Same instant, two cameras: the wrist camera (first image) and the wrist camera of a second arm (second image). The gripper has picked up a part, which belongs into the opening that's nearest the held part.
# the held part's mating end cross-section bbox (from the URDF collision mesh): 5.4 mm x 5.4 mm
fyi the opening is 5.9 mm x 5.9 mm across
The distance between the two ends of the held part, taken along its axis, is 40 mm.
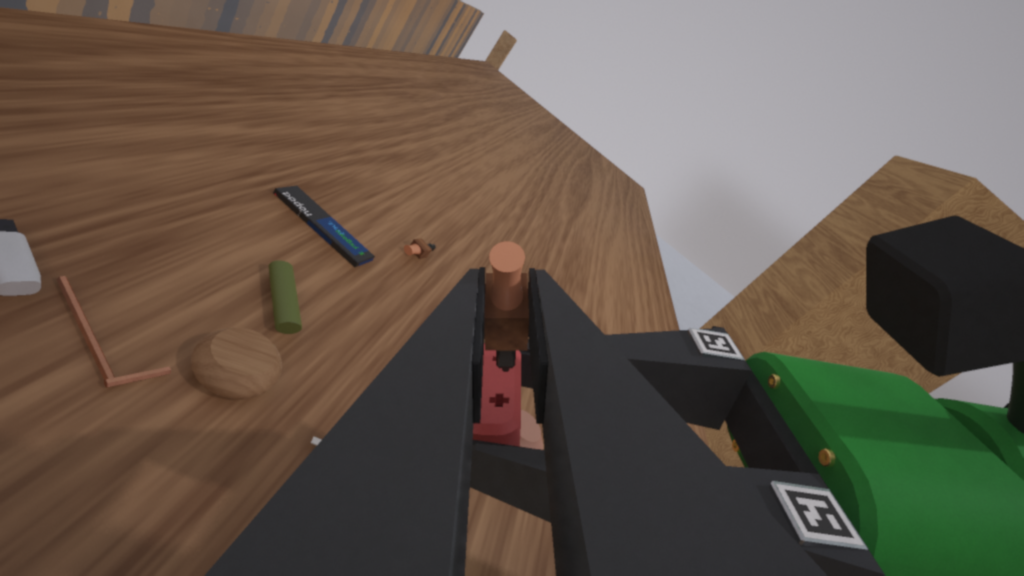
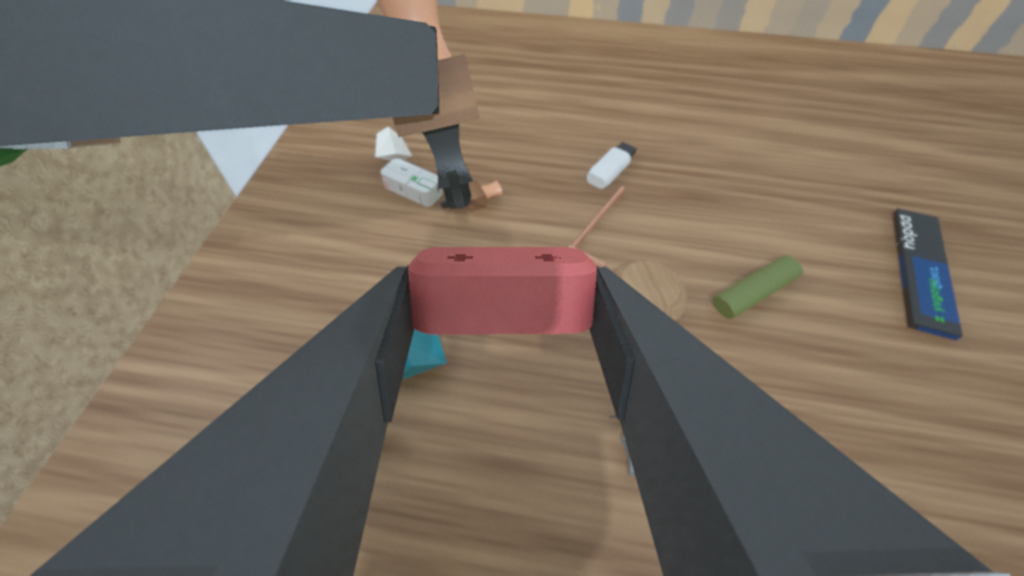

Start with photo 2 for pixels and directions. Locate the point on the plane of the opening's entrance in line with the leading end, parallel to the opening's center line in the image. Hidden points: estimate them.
(462, 259)
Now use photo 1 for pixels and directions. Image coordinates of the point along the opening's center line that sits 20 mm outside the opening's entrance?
(500, 344)
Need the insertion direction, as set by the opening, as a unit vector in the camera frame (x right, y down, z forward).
[-0.03, 0.87, 0.48]
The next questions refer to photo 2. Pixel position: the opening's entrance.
(460, 257)
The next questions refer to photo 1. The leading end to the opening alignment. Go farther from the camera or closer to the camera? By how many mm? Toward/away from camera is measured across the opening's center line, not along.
closer, 0.6 mm
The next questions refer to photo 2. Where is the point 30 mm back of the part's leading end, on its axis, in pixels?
(422, 55)
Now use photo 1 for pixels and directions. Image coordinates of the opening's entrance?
(499, 400)
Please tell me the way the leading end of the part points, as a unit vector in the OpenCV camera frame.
[-0.02, 0.74, 0.67]
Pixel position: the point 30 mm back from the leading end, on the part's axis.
(506, 288)
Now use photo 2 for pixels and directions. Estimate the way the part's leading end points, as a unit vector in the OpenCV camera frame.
[0.21, 0.91, 0.35]
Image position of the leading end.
(461, 206)
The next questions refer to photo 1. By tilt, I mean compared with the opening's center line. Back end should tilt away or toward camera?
away
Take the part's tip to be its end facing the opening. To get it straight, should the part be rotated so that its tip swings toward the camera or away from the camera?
Toward the camera
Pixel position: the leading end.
(505, 366)
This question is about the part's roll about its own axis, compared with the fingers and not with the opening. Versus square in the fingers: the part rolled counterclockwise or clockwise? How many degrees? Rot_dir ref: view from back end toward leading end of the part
clockwise, 0.5 degrees
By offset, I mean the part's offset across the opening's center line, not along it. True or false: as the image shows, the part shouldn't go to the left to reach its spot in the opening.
False
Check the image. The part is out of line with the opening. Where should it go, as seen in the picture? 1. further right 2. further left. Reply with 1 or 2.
2
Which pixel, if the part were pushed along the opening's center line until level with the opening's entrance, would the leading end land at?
(504, 398)
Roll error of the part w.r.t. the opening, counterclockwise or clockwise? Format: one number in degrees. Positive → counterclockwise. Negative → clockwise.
1.7
